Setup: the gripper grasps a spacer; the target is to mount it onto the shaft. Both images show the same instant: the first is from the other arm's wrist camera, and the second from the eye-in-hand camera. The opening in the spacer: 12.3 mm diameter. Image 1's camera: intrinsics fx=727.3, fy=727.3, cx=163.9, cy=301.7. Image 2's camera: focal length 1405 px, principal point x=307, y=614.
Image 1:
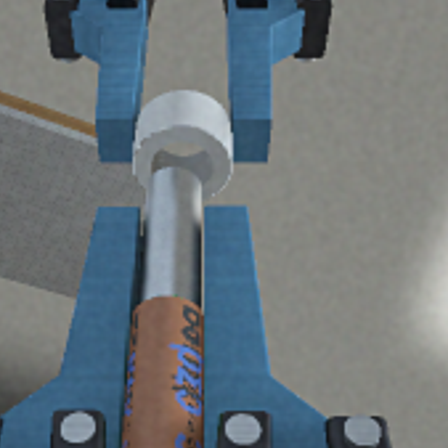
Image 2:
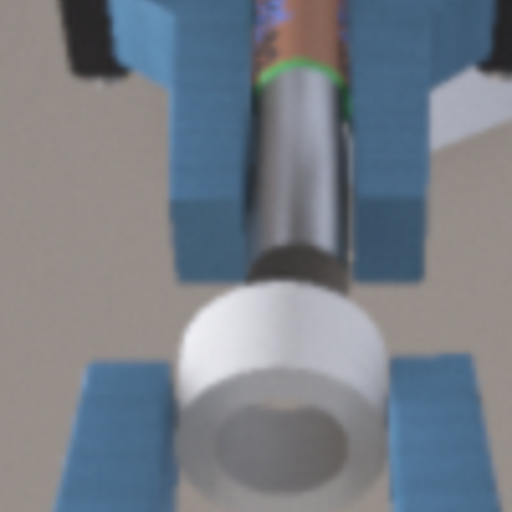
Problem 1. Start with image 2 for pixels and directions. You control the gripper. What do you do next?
Move the spacer 1 mm right and 2 mm towards the camera. Then push it straight on.
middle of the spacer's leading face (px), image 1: x=182, y=167
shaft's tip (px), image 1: x=174, y=189
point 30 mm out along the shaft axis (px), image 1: x=178, y=97
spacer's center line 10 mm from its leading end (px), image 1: x=183, y=136
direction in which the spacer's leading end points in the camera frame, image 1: [-0.04, 0.75, -0.66]
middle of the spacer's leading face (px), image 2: x=283, y=362
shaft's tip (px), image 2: x=297, y=285
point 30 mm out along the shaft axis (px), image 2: x=294, y=510
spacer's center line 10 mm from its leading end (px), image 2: x=282, y=435
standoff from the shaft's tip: 9 mm
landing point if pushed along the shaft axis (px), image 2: x=285, y=302
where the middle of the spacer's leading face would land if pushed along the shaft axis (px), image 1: x=181, y=197
